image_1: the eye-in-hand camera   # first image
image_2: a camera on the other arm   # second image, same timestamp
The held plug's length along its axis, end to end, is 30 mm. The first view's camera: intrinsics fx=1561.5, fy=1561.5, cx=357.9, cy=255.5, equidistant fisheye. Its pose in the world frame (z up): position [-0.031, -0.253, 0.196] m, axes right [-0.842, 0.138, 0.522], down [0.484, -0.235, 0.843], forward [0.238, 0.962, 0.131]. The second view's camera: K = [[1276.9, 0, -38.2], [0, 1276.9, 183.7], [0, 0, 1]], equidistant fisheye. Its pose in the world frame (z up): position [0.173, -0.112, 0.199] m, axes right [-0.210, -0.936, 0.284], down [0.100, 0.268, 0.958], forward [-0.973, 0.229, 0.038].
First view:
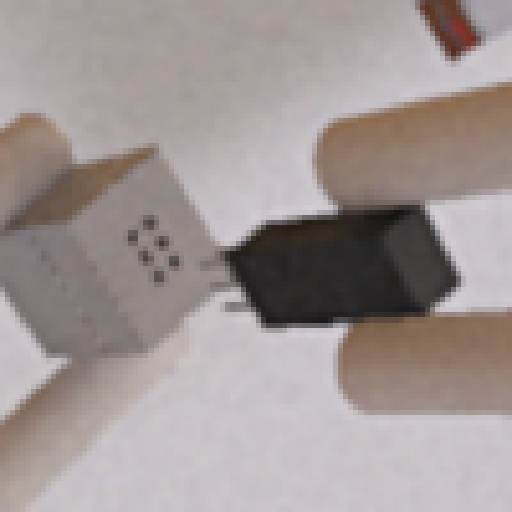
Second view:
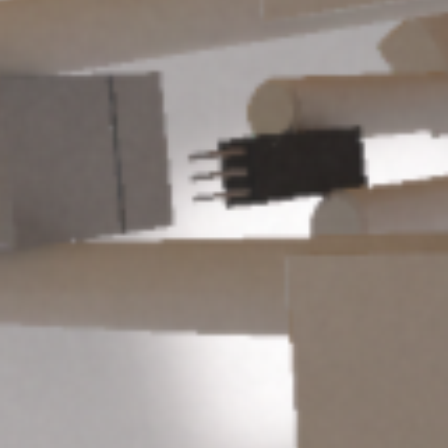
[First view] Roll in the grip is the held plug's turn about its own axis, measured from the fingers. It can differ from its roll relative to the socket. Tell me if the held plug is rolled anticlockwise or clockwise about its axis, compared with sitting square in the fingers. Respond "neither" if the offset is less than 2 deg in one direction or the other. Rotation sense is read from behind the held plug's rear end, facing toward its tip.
Anticlockwise
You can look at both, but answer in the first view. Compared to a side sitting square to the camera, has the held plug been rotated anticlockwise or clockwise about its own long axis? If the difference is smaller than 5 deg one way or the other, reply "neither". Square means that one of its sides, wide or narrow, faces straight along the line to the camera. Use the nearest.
Anticlockwise
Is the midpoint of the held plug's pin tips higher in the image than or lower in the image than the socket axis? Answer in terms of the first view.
Lower
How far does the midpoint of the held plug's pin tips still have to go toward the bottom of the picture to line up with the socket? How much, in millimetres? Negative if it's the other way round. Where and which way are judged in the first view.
-4.0
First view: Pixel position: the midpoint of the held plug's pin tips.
(222, 280)
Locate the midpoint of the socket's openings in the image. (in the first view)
(154, 249)
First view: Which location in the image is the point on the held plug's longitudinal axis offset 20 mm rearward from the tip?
(347, 267)
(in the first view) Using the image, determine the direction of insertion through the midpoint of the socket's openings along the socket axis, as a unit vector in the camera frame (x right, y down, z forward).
[-0.63, 0.07, 0.77]
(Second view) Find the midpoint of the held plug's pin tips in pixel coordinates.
(200, 177)
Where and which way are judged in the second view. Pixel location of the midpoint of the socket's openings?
(124, 152)
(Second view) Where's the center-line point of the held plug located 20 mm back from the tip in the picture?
(302, 165)
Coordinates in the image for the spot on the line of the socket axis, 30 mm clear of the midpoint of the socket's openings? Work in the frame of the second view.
(287, 137)
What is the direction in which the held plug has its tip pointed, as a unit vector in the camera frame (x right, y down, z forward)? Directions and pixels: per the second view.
[-0.80, 0.08, -0.59]
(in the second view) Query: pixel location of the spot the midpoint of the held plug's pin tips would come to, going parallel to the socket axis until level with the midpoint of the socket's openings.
(136, 184)
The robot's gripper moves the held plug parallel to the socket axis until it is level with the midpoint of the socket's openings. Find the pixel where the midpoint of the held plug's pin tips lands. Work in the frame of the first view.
(164, 286)
